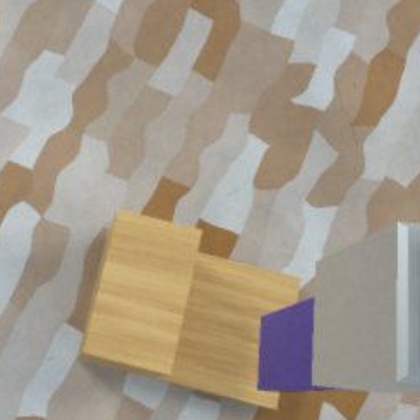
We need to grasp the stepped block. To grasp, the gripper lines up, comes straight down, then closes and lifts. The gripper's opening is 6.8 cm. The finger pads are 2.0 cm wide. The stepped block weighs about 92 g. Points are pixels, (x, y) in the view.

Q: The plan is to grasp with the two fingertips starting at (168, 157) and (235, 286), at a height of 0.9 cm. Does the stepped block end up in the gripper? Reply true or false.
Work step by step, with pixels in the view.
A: Way in: a finger hits the stepped block at (258, 276).
Answer: false
